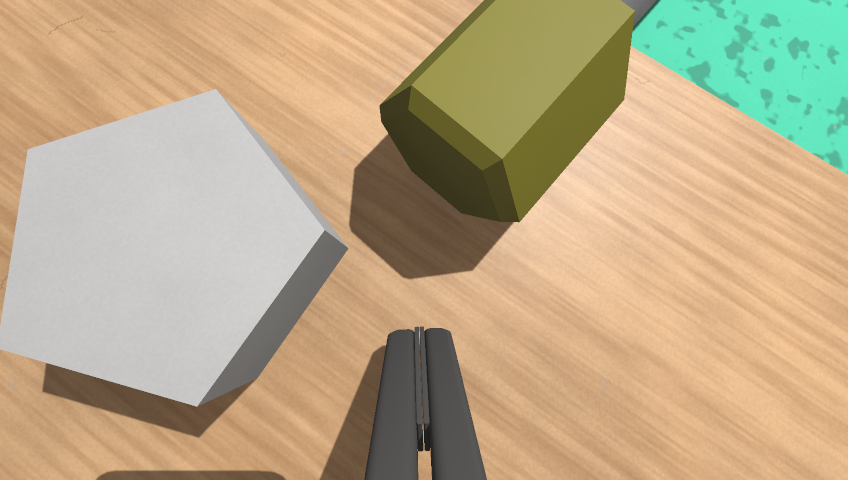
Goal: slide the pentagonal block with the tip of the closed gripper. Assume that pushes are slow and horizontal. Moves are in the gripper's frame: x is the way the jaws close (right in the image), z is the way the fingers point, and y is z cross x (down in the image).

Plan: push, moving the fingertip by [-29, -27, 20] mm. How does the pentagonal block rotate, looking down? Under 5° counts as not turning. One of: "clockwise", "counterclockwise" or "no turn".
counterclockwise
